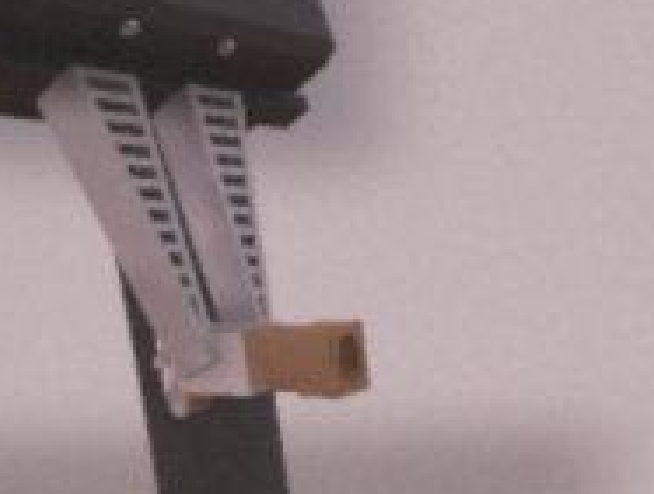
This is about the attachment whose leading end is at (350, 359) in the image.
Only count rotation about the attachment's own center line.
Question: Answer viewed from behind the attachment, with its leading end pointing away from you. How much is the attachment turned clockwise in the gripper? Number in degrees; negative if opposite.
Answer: +8
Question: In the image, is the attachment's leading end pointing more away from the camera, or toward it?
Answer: Toward
